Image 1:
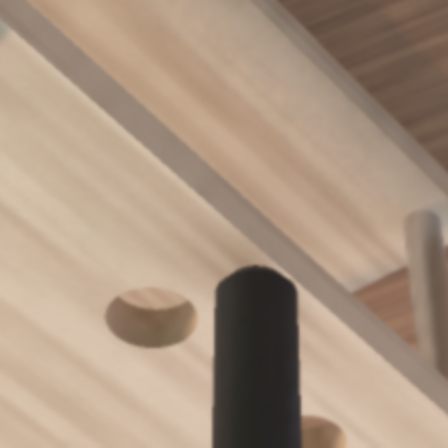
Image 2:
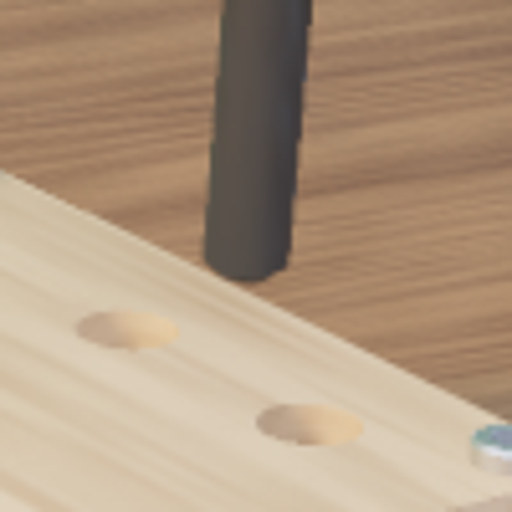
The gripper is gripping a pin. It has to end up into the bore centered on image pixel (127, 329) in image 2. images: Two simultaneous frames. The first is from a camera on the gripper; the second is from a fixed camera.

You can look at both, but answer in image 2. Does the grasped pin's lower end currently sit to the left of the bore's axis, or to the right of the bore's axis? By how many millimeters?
10.2 mm right
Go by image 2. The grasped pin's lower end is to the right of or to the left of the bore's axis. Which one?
Right
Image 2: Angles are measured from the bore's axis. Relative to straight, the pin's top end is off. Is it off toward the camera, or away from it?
toward
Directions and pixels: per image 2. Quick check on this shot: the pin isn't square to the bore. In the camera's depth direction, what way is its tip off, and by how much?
Away from the camera, 7°
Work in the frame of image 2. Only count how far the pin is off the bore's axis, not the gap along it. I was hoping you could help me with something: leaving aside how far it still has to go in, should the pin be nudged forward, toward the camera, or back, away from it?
forward
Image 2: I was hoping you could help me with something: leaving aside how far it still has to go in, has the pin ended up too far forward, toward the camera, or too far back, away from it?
back
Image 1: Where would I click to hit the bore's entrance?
(151, 318)
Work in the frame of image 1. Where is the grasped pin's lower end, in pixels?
(256, 280)
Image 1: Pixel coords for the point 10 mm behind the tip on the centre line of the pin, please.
(256, 381)
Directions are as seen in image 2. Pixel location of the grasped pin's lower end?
(244, 270)
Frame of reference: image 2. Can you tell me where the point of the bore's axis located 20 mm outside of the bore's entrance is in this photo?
(140, 120)
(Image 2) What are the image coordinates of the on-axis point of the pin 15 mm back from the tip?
(257, 122)
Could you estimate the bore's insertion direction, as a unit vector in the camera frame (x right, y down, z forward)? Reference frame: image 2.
[0.01, 0.89, 0.46]
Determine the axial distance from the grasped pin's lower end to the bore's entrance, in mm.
2.7
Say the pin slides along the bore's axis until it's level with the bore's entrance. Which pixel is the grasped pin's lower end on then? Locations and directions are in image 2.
(242, 297)
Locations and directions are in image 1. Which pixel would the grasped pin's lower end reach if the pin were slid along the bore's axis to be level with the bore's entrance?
(256, 257)
